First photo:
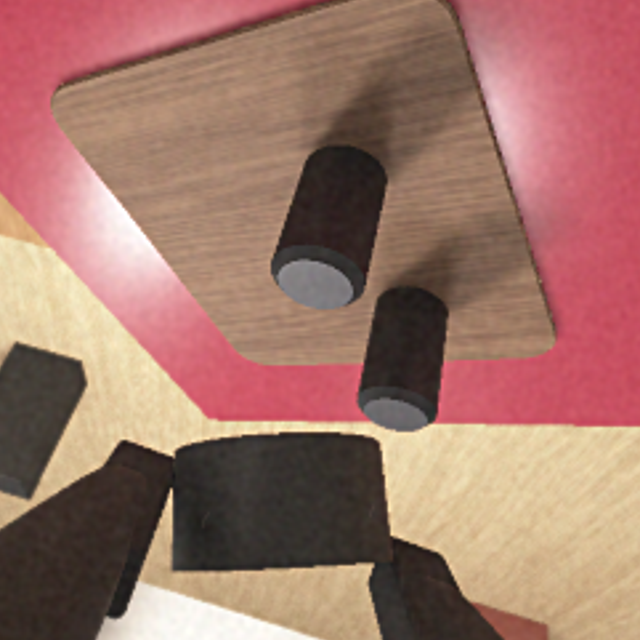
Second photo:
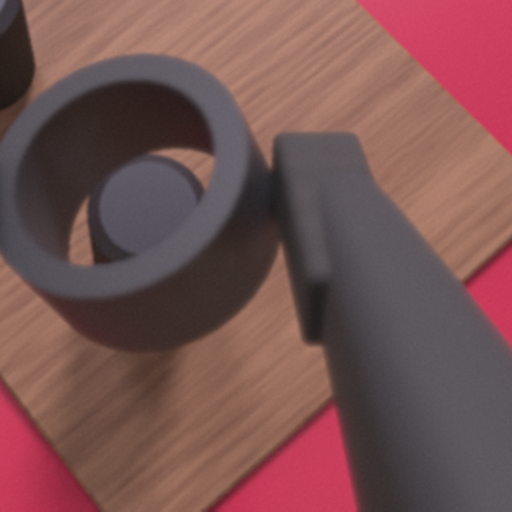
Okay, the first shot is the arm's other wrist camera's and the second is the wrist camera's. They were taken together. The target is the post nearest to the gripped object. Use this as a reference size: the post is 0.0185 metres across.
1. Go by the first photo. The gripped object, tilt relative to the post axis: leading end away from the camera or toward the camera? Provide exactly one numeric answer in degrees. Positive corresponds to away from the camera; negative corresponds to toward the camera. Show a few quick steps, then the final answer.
If it were straight, the gripped object would be seen about 67° from end-on
It's seen about 83° from end-on
Its tail end leans 83 - 67 = 16° away from the camera, so its leading end points toward the camera
=> -16
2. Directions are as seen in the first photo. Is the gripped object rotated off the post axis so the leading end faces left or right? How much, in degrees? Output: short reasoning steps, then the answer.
Leading end at [277, 447]
10 mm back along its center line: [280, 528]
If it were straight, that would be at [257, 521]
The difference has a component of 25.1 px right
At about 7.85 px/mm, that's 25.1 / 7.85 = 3.2 mm
Its tail end leans asin(3.2 / 10) = 19° that way, so its leading end points left
=> 19° left
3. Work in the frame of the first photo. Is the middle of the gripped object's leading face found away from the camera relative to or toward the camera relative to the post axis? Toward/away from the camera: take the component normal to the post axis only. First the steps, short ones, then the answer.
The first photo: leading end at [277, 447], post at [314, 285]
The second photo: leading end at [159, 232], post at [148, 208]
Let g be the gap along the axis, d the offset away from the first photo's camera, and s the offset to the right in the first photo
s ≈ 1.0 mm
In the first photo it looks 22.4 mm out along the axis: 0.8 g + 0.59 d = 22.4
In the second photo it looks -2.6 mm out along the axis: 0.28 g + 0.95 d - 0.15 s = -2.6
Solving: g = 38.2 mm, d = -13.8 mm
=> toward
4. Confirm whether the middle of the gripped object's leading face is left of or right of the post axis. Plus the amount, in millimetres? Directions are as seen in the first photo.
1.0 mm right
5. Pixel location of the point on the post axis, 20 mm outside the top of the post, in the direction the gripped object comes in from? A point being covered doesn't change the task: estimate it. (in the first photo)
[289, 378]
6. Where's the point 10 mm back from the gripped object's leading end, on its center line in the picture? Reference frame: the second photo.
[126, 188]
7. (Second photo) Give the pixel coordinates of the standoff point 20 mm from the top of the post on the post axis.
[150, 164]
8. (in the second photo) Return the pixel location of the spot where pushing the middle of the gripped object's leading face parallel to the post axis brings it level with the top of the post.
[153, 302]
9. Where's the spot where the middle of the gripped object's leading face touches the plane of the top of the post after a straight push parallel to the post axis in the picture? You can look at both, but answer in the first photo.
[333, 240]
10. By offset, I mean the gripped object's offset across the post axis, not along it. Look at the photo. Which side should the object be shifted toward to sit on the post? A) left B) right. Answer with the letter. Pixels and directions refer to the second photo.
A
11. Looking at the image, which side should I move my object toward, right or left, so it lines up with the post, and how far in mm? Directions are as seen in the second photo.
Left, 0.7 mm
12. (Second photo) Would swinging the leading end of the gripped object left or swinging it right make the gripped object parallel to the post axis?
left
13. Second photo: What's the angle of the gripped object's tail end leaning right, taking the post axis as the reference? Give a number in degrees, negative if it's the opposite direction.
-20
